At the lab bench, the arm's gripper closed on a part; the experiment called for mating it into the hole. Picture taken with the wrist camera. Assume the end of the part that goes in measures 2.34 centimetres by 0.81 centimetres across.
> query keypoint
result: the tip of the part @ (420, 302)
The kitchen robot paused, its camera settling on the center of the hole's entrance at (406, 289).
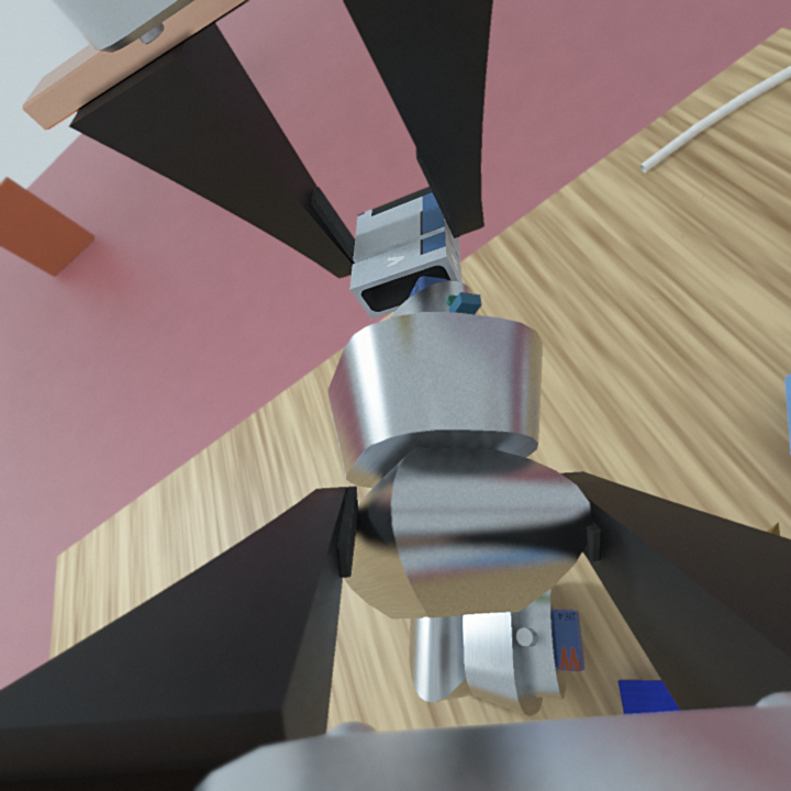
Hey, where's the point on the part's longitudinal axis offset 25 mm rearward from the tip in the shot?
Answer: (428, 388)
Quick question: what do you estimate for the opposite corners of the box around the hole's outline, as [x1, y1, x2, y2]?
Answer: [361, 266, 452, 311]
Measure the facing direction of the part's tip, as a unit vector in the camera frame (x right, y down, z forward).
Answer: [-0.06, -0.92, 0.40]
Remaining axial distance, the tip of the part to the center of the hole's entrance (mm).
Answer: 5.8 mm
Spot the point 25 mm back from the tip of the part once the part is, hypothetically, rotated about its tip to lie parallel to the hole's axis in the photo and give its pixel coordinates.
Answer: (420, 378)
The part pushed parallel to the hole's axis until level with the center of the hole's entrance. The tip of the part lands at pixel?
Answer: (420, 287)
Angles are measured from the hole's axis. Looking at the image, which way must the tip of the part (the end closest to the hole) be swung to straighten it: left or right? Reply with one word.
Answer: right
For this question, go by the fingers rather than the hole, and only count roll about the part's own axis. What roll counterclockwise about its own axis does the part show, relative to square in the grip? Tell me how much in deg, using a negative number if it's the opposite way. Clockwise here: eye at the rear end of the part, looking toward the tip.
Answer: -17
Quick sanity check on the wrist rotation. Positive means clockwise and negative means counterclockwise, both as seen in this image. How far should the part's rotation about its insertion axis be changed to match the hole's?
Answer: 49°
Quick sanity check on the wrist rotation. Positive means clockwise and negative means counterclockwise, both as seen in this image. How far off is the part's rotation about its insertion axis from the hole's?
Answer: -49°
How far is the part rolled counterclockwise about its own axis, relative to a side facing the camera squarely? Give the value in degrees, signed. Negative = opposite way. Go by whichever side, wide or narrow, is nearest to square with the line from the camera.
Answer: -22
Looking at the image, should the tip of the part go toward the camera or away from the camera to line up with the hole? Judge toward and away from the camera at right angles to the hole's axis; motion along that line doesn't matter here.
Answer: Away
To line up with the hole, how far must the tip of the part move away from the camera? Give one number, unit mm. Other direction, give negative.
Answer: 0.9
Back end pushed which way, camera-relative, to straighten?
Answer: Toward the camera.
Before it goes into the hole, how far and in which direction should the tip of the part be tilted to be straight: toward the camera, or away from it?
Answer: 11° away from the camera
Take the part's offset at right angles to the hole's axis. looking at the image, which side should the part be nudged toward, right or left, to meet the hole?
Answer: left
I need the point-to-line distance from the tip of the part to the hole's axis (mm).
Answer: 4.0
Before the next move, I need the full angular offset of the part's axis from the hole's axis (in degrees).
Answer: 12
